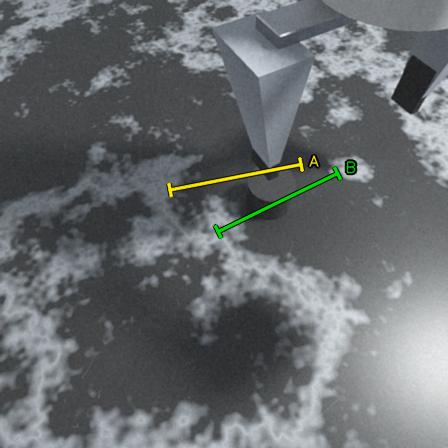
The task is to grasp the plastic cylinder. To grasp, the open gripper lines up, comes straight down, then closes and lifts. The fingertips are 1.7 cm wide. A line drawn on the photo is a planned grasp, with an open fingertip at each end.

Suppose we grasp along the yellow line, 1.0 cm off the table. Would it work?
No
